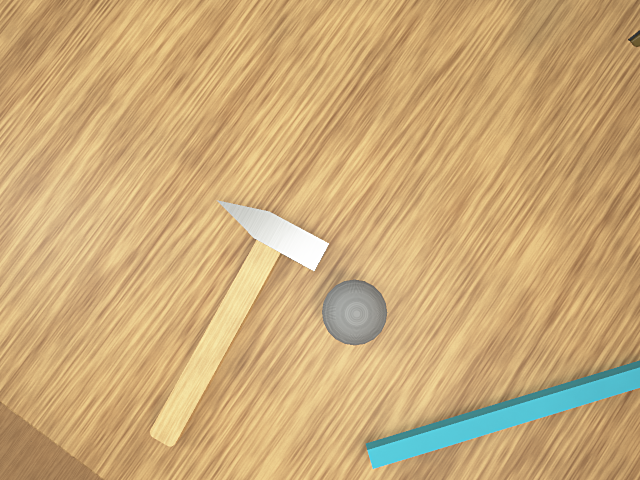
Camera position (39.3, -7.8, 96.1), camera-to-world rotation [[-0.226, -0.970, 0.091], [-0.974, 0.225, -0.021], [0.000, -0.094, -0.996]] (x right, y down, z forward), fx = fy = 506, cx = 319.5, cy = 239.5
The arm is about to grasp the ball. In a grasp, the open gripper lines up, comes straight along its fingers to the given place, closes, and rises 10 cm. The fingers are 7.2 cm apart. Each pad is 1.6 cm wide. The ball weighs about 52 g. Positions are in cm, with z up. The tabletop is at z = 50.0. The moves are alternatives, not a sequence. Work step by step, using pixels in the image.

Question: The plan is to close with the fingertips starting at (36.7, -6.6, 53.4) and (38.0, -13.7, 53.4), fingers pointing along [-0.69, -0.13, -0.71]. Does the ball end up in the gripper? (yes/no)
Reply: Open fingertips: (313, 322) and (391, 287)
Their height above the table: 3.4 cm
Way in: clear.
The fingers overlap it by 1.8 cm from their tips.
Width at the pads: 5.0 cm
Once gripped, the pads press on it about 25° from head-on.
Weight: about 52 g
Center of mass: (354, 312)
The pads can hold that.
Answer: yes

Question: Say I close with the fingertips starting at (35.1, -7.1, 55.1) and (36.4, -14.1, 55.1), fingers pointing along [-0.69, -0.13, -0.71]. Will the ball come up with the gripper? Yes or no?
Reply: Open fingertips: (323, 342) and (405, 305)
Their height above the table: 5.1 cm
Way in: clear.
The fingers overlap it by 1.3 cm from their tips.
They meet a corner or a slope.
That's too steep for friction to hold.
Answer: No

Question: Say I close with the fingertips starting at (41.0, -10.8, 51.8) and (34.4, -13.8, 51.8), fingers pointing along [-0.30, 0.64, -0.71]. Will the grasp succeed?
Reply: Open fingertips: (349, 261) and (400, 327)
Their height above the table: 1.8 cm
Way in: clear.
The fingers overlap it by 1.2 cm from their tips.
They meet a corner or a slope.
That's too steep for friction to hold.
Answer: No.

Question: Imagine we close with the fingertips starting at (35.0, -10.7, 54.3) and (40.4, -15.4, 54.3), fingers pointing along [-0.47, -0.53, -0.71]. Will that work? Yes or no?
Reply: Open fingertips: (366, 331) and (407, 254)
Their height above the table: 4.3 cm
Way in: a finger hits the ball at (346, 322).
Answer: No

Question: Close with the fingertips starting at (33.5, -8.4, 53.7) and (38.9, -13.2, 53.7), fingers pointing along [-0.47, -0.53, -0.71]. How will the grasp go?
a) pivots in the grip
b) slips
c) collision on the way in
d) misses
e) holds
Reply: Open fingertips: (343, 354) and (383, 277)
Their height above the table: 3.7 cm
Way in: clear.
The fingers overlap it by 2.5 cm from their tips.
Width at the pads: 5.2 cm
Once gripped, the pads press on it about 10° from head-on.
Weight: about 52 g
Center of mass: (354, 312)
The pads can hold that.
Answer: e
